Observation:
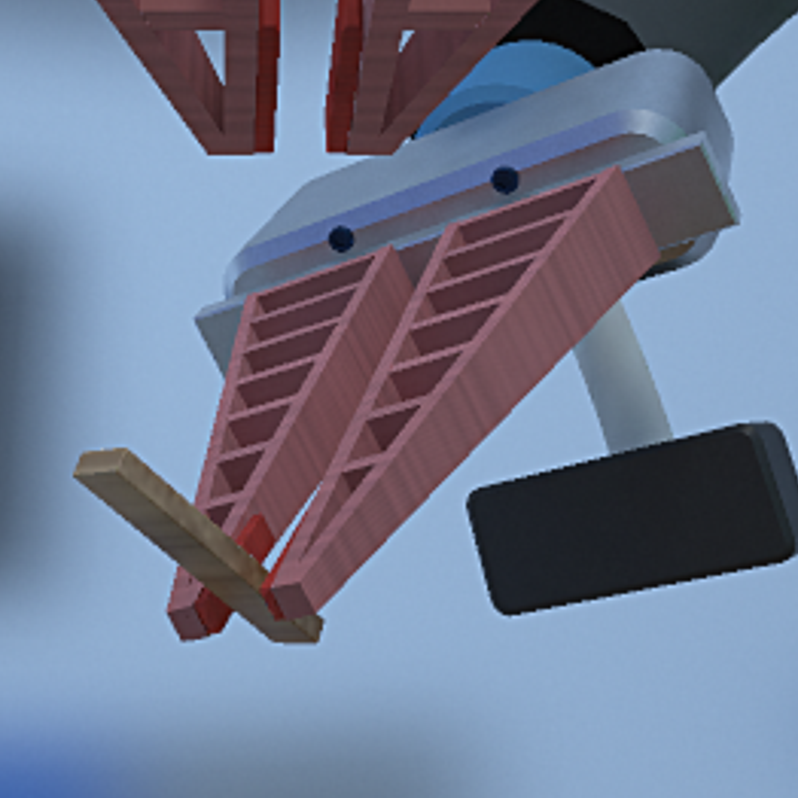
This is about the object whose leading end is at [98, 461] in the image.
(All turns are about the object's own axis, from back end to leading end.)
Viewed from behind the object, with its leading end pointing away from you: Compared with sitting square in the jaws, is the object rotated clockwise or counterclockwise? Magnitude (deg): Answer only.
Counterclockwise, 12°

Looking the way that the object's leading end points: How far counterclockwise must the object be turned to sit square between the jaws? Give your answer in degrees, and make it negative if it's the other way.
-12
